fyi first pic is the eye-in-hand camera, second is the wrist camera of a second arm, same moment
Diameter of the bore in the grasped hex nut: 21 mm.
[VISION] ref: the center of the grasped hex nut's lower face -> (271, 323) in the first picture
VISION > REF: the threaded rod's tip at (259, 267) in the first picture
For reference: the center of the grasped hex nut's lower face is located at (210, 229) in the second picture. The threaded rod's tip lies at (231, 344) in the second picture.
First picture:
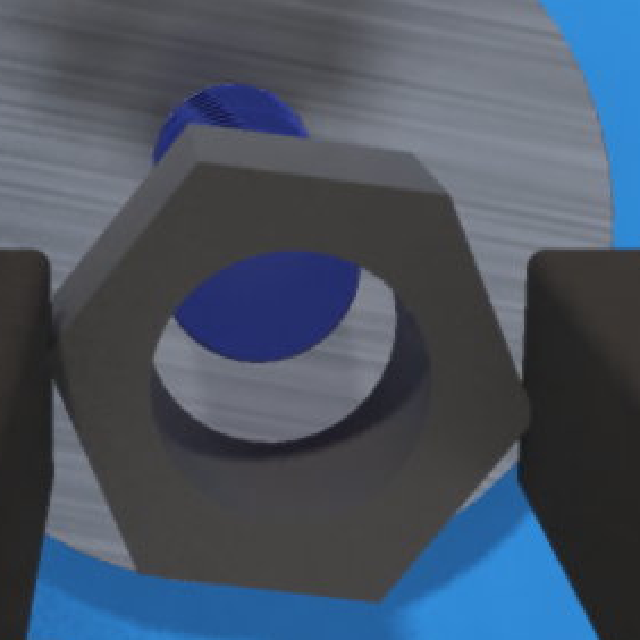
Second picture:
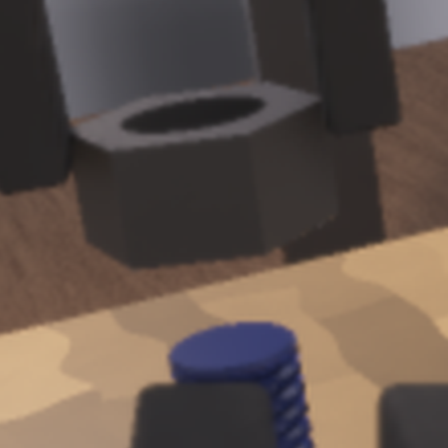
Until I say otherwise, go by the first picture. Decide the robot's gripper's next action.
It's lined up and straight, so slide it straight on.
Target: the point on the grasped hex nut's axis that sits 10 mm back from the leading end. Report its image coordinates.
(282, 359)
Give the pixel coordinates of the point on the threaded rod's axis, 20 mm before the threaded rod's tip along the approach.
(275, 330)
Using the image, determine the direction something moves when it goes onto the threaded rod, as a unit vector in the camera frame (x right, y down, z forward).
[-0.01, -0.19, 0.98]
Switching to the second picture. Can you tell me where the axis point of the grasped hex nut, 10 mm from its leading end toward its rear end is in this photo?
(200, 162)
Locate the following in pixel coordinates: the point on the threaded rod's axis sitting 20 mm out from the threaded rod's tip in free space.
(209, 214)
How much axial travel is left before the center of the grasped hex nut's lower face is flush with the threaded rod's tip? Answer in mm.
17.8 mm
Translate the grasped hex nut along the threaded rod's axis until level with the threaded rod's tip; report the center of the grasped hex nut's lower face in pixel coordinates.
(230, 344)
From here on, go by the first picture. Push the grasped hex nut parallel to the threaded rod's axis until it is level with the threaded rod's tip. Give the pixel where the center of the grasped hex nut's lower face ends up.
(257, 268)
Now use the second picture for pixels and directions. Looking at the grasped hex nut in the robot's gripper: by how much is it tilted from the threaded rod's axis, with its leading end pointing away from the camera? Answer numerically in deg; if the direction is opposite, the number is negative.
-0.5
